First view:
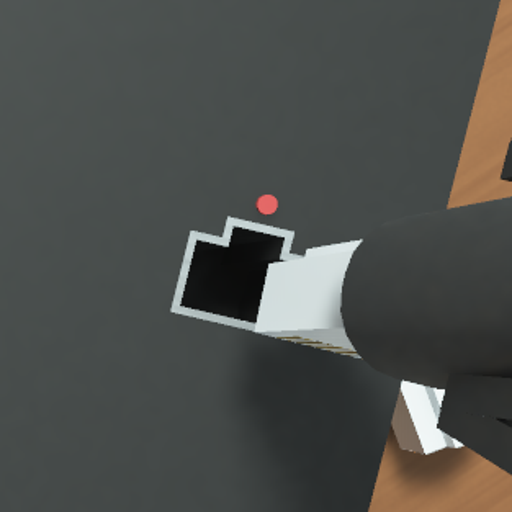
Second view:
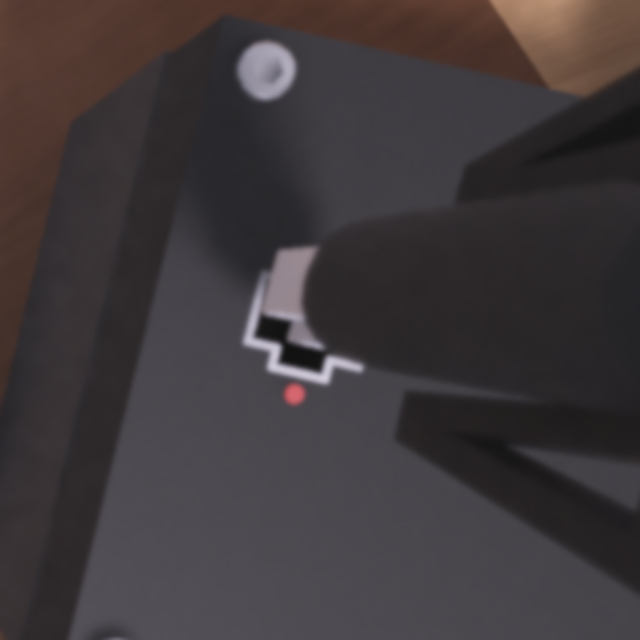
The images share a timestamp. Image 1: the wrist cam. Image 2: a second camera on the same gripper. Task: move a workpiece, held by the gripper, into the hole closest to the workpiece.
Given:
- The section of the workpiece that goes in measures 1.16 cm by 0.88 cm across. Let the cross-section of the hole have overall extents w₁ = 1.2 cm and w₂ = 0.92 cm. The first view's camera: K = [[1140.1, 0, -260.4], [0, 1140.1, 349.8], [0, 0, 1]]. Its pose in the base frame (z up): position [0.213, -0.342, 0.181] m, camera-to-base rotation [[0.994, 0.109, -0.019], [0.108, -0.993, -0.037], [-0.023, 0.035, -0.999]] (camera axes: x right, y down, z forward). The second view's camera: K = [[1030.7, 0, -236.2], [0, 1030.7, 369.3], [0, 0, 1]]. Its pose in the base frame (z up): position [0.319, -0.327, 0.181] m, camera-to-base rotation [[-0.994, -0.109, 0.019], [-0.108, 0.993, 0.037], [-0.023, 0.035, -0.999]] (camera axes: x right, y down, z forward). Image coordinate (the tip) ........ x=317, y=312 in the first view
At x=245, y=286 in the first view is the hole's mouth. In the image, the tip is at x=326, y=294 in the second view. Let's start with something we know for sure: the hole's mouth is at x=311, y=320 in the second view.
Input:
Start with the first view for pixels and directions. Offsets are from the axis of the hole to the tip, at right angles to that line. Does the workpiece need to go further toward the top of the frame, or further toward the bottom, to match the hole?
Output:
Further toward the top

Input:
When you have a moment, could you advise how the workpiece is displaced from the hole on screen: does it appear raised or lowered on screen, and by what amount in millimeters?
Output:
Lowered, 2.7 mm

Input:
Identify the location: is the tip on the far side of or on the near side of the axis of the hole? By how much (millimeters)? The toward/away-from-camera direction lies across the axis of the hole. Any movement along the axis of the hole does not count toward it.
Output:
Far side, 3.0 mm

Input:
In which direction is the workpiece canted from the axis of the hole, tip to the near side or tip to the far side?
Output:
Near side

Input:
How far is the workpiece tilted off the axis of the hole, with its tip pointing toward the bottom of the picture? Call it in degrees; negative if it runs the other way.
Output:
3
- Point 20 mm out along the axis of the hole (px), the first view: x=344, y=281
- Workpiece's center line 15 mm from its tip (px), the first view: x=428, y=303
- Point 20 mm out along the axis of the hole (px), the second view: x=420, y=318
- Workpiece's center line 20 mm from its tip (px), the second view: x=419, y=296
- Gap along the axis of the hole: 8.9 mm
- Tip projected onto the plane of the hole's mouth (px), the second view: x=284, y=297
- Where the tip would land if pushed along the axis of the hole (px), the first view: x=275, y=312
